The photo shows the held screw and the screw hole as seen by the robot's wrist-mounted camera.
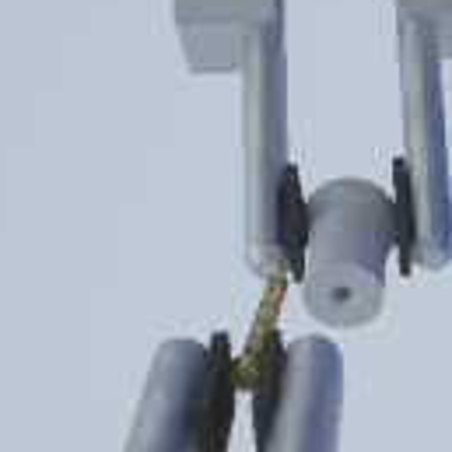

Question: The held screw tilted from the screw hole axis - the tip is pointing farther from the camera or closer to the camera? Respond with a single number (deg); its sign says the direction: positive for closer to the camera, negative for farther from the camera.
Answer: -5
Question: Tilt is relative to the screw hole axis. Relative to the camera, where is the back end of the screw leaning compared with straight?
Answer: Toward the camera
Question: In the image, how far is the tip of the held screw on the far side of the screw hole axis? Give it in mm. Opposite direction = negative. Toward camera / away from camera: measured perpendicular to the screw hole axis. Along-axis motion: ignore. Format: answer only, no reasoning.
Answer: -19.7
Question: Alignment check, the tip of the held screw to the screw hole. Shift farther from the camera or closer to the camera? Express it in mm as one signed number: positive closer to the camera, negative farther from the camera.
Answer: -19.7
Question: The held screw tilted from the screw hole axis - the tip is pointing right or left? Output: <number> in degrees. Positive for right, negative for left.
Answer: +5
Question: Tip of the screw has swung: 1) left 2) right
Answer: 2
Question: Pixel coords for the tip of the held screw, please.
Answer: (278, 280)
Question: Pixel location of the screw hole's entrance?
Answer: (342, 296)
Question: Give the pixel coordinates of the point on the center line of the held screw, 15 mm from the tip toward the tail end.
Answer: (259, 339)
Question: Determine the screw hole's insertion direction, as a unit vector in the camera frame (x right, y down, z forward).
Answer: [-0.02, -0.63, 0.78]
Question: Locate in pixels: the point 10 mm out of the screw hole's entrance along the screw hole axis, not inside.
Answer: (339, 335)
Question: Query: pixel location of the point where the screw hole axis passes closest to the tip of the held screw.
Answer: (332, 396)
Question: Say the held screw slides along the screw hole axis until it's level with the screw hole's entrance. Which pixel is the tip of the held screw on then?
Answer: (294, 184)
